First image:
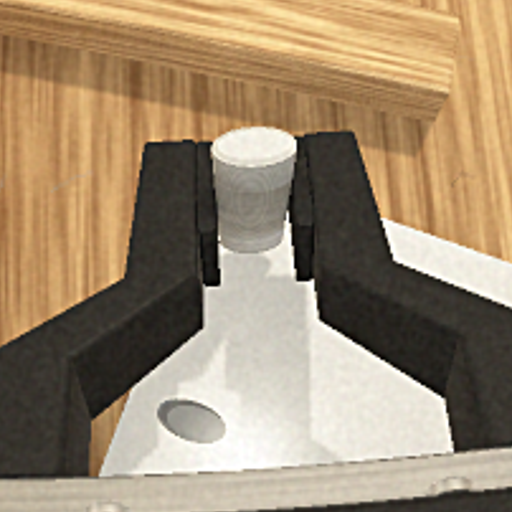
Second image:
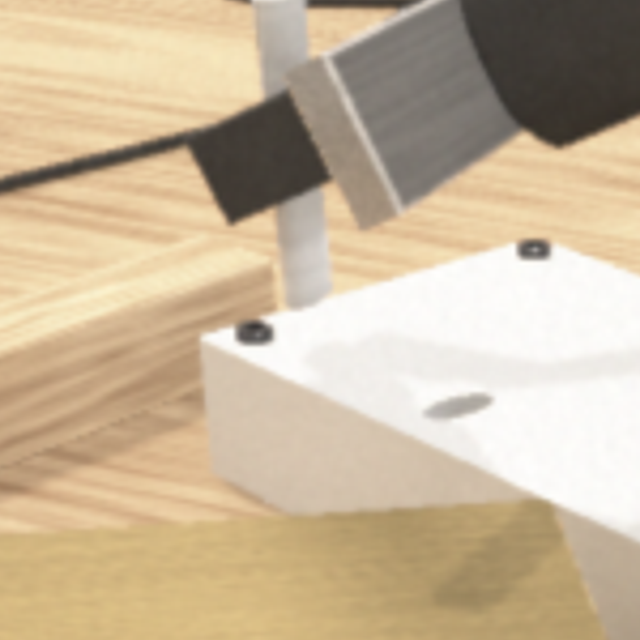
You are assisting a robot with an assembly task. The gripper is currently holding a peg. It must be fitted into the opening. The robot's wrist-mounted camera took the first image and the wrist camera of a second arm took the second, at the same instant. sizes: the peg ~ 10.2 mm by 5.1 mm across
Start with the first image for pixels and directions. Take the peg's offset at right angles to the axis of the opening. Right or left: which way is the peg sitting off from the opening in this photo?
right
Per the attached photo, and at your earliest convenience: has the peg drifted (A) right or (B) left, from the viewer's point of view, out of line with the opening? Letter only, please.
A
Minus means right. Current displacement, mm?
-9.4 mm
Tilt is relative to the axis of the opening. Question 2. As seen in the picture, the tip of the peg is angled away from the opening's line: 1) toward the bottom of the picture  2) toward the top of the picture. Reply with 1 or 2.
1
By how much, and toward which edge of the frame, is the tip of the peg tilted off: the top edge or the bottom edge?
3° toward the bottom edge
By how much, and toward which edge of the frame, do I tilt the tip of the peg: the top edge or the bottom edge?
3° toward the top edge
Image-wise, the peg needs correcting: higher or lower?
Lower
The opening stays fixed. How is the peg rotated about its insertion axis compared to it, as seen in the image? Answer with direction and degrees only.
counterclockwise 24 degrees
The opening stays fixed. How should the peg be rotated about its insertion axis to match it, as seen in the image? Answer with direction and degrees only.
clockwise 24 degrees
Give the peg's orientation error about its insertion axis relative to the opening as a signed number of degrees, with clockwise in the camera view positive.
-24°
